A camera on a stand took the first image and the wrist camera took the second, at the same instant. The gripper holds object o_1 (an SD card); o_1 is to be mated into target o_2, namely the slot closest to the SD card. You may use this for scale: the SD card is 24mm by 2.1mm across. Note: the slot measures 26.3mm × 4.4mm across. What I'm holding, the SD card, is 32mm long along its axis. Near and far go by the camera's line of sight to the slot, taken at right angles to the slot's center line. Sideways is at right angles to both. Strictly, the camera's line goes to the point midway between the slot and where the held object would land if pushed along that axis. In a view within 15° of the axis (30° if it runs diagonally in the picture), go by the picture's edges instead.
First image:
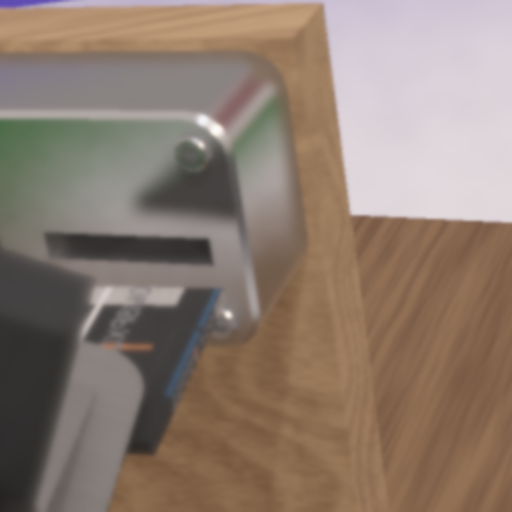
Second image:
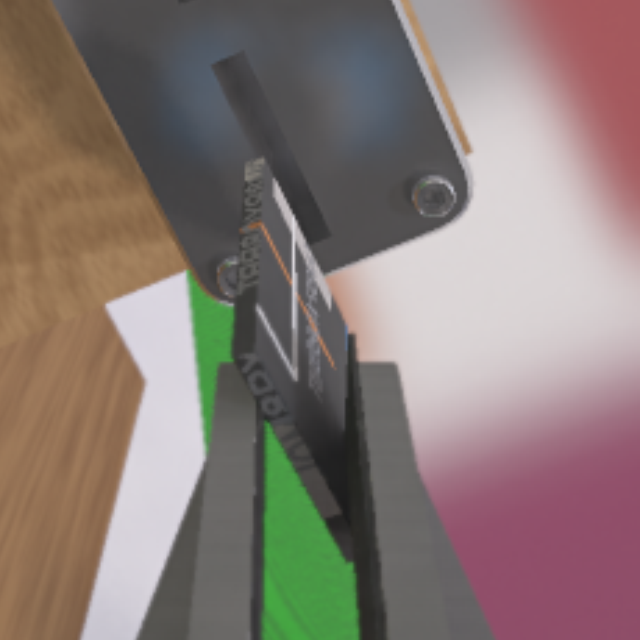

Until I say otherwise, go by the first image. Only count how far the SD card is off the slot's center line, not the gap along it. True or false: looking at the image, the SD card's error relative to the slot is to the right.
True
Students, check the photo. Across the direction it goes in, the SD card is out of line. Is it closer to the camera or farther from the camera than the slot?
Closer
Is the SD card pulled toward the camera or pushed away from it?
pulled
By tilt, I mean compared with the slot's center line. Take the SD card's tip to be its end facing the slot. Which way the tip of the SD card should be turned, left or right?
It should be turned to the right.
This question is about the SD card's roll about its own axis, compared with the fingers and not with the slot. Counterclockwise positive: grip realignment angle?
-23°
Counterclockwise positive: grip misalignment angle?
+23°
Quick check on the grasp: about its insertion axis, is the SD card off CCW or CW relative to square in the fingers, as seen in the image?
CCW
